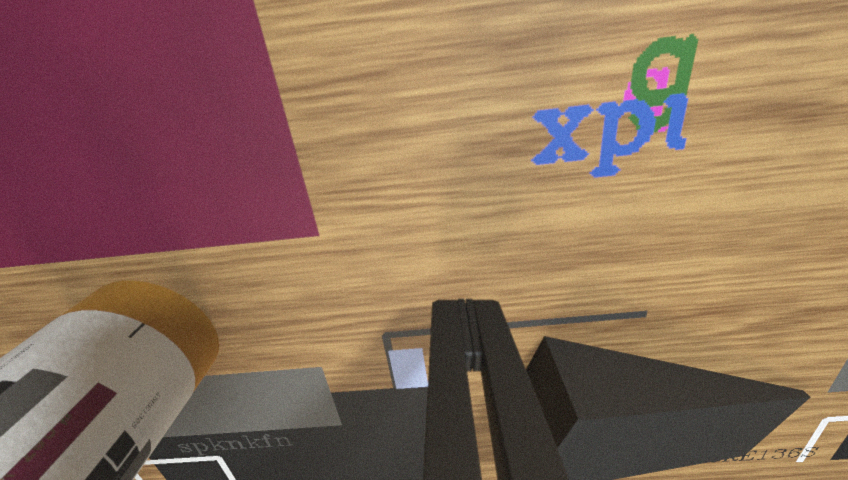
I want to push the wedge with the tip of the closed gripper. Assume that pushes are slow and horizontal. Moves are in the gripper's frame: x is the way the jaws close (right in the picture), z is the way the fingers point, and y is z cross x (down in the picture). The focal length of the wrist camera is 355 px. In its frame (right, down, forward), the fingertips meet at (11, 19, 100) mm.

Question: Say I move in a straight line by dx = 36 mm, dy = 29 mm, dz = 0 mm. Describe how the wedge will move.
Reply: It slides along with almost no turn.

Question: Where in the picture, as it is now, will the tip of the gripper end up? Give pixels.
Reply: (574, 379)

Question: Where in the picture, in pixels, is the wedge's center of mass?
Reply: (631, 417)

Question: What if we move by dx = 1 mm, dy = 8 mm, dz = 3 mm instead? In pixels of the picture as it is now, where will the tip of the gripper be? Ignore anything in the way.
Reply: (464, 321)

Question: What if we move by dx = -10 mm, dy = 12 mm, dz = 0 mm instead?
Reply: (430, 338)

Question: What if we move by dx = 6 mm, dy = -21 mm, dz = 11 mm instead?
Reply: (483, 220)

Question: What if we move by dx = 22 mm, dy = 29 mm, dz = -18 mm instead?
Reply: (545, 430)

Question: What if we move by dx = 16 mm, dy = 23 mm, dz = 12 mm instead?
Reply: (506, 336)
